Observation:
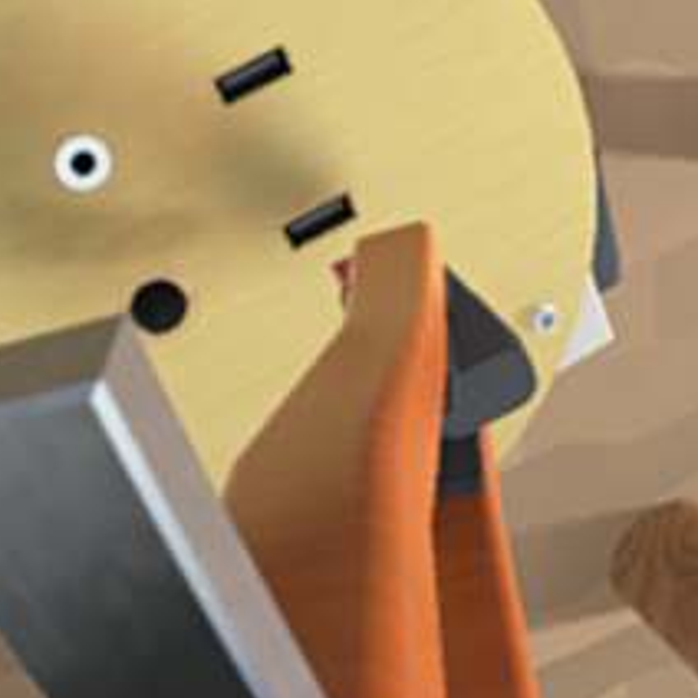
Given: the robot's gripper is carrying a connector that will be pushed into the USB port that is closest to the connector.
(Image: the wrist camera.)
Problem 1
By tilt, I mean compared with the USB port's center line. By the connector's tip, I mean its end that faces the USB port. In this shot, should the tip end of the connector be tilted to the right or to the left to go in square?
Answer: It should be tilted to the left.

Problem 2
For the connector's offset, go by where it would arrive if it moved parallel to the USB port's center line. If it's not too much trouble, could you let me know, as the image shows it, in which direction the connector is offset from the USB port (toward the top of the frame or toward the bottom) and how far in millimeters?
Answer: Toward the bottom of the frame, 2.9 mm

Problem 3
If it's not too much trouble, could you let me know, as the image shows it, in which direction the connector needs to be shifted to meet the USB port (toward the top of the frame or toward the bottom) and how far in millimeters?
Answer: Toward the top of the frame, 2.9 mm

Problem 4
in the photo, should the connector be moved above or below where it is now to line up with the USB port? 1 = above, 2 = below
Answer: 1

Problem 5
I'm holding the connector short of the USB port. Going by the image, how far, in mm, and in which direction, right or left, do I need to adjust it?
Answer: 3.9 mm, left
